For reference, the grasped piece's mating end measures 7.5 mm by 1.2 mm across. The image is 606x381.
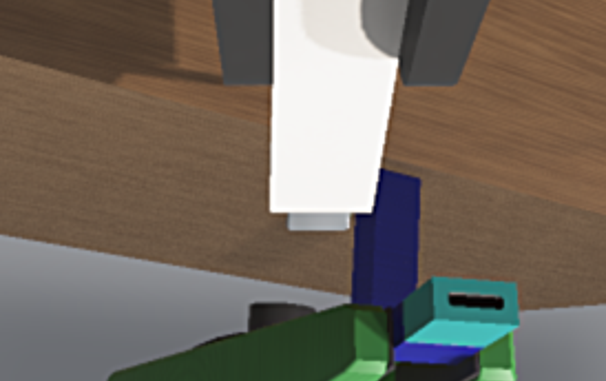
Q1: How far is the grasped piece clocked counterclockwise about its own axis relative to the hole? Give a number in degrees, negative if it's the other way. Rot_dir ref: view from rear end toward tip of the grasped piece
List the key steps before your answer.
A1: Across its tip, its midline runs from (286, 225) to (348, 225)
Matched to the hole, that would run from (286, 225) to (348, 225)
So it's rolled about 0°
Final answer: 0
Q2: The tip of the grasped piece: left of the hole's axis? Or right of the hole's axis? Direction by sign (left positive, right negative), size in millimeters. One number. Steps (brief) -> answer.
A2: Tip at (317, 225), hole at (476, 300)
Gap along the axis ≈ 15.9 mm
Pushed straight in, it lands at (285, 264)
Its miss has a component of 190.0 px left
Scale that way ≈ 7.06 px/mm
Offset = 190.0 / 7.06 = 26.9 mm
Final answer: 26.9
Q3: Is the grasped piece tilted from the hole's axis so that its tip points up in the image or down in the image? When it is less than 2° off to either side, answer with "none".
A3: none
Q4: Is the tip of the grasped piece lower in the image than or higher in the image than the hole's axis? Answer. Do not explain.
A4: Higher
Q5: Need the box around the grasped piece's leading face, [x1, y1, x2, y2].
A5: [286, 220, 348, 230]
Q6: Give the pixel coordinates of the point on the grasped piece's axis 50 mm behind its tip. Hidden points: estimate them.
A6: (336, 23)
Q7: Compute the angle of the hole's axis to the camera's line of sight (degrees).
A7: 28°
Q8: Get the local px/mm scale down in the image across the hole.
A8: 7.1
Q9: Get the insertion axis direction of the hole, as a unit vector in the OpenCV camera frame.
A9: [-0.23, 0.40, 0.88]
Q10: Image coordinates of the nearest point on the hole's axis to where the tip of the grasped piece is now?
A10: (524, 267)
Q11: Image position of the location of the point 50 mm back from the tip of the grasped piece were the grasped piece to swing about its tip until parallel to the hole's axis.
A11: (471, 40)
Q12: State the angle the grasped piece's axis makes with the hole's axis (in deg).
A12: 14°
